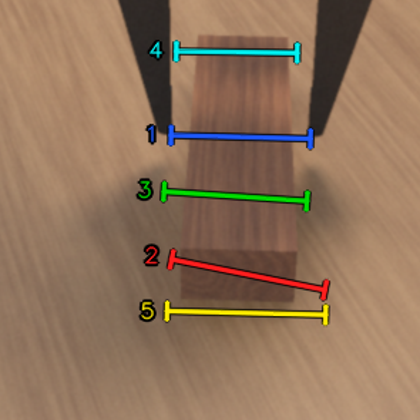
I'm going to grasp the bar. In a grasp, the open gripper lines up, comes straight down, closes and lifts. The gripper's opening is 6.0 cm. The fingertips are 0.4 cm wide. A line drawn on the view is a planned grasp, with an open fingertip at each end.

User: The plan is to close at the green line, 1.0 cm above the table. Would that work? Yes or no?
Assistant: Yes
